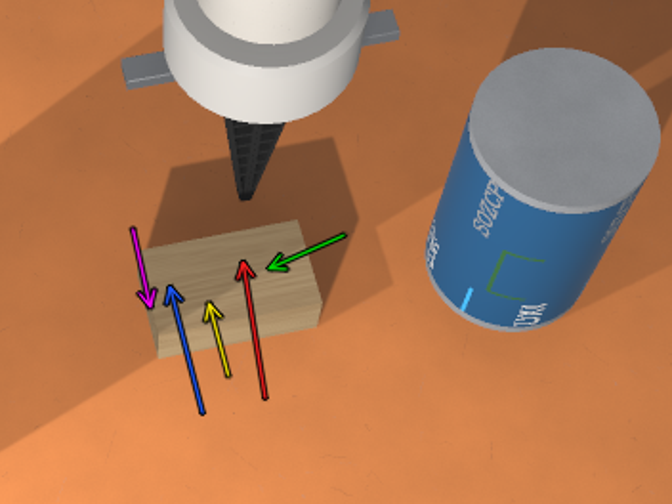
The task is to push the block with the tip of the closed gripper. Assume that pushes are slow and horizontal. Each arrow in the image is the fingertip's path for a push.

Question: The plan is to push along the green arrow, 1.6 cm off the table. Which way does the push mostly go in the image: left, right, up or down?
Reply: left

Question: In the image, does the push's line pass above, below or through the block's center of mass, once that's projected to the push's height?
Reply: Through it

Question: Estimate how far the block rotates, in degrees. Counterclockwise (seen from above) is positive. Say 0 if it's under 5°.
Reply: 0
